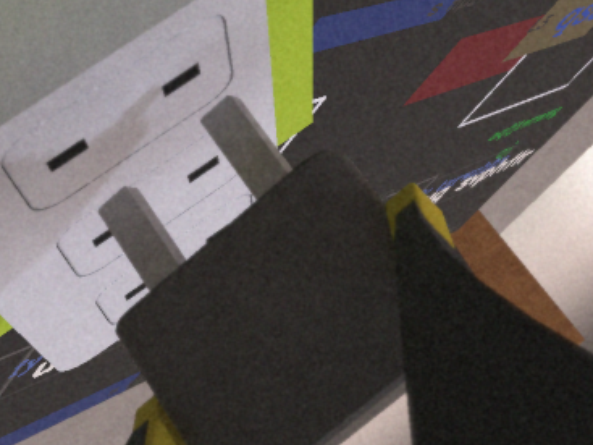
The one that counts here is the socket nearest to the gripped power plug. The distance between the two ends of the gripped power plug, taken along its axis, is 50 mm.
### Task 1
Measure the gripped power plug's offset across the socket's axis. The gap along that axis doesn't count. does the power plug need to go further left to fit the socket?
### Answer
yes
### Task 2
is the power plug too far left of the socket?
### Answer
no
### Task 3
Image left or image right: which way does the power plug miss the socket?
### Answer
Image right
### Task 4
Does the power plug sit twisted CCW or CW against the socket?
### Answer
It sits twisted 23° CCW.
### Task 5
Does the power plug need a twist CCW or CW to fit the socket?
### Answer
It needs a 23° twist CW.
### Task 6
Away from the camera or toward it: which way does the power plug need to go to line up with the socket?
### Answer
away
